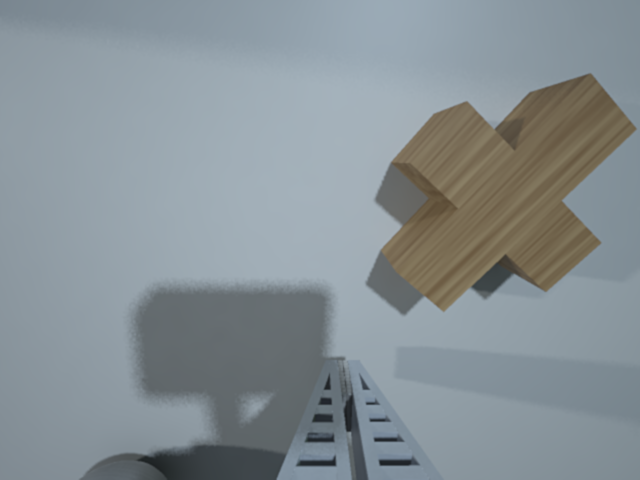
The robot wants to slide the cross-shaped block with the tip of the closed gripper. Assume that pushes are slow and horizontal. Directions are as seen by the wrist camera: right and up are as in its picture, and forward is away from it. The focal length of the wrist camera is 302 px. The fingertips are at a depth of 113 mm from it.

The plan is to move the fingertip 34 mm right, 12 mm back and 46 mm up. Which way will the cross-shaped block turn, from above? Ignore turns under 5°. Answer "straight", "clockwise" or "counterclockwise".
straight
